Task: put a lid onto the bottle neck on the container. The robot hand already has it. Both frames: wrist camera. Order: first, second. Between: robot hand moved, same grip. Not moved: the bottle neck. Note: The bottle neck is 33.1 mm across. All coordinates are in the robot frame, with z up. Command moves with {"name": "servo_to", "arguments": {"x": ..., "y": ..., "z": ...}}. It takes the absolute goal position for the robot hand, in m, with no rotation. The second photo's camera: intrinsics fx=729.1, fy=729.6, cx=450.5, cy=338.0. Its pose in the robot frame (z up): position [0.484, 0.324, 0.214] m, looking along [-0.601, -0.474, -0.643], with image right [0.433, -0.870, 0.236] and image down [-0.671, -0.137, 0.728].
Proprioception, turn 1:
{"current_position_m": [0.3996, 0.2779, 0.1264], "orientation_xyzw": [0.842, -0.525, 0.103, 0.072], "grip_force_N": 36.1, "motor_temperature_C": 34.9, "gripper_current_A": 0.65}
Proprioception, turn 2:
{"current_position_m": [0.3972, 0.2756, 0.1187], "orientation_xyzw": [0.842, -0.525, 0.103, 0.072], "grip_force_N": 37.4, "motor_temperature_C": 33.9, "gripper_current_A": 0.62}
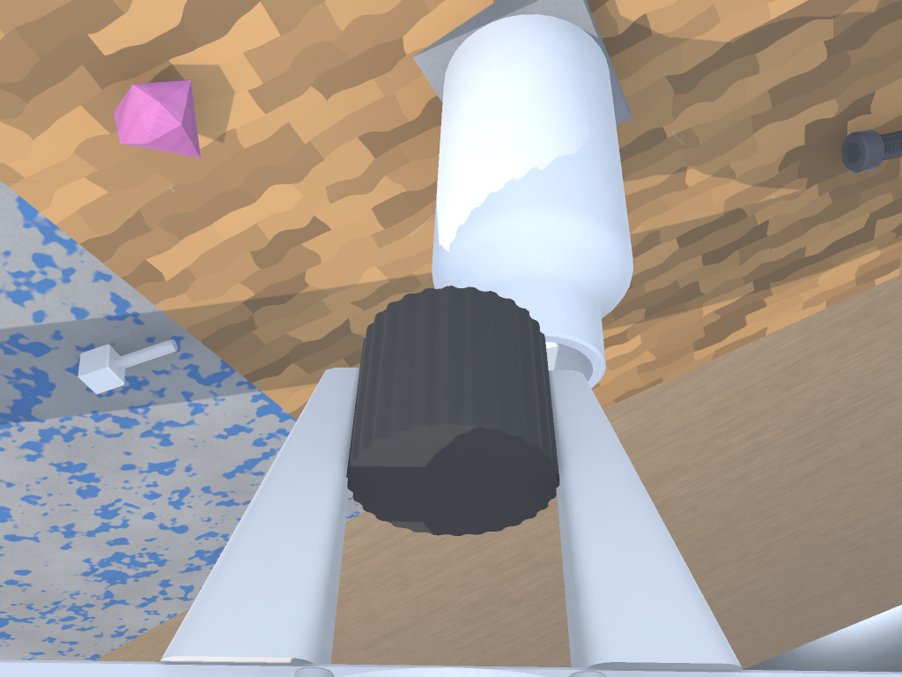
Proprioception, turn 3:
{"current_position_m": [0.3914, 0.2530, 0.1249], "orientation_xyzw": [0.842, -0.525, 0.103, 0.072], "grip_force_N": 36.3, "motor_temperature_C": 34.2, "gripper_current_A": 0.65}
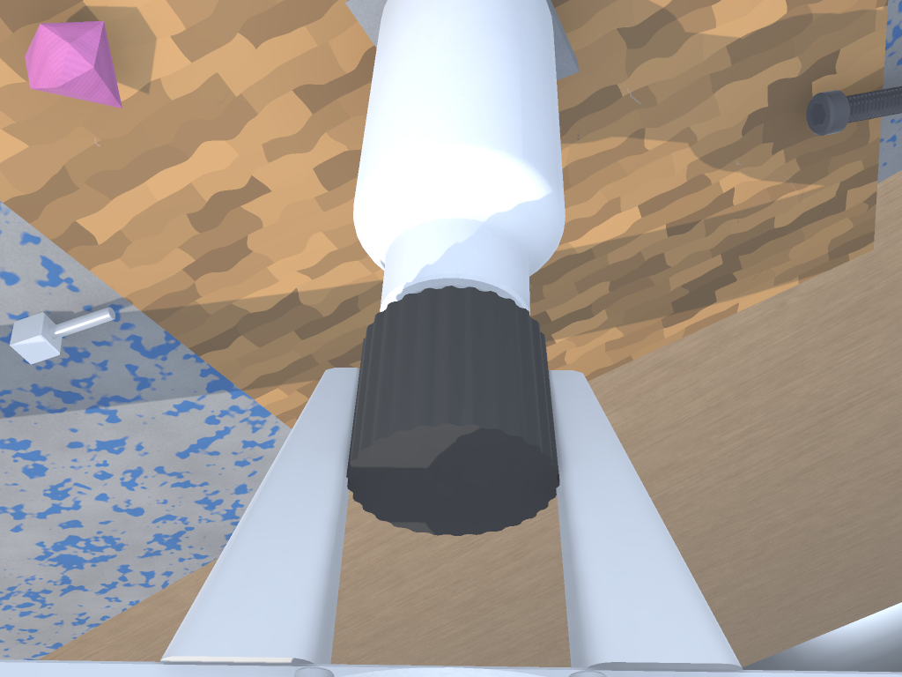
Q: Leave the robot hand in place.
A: {"name": "servo_to", "arguments": {"x": 0.3914, "y": 0.2530, "z": 0.1249}}
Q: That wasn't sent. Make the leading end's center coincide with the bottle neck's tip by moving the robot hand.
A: {"name": "servo_to", "arguments": {"x": 0.3899, "y": 0.2492, "z": 0.1141}}
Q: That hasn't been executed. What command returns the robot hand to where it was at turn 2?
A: {"name": "servo_to", "arguments": {"x": 0.3972, "y": 0.2756, "z": 0.1187}}
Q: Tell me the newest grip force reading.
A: 36.3 N
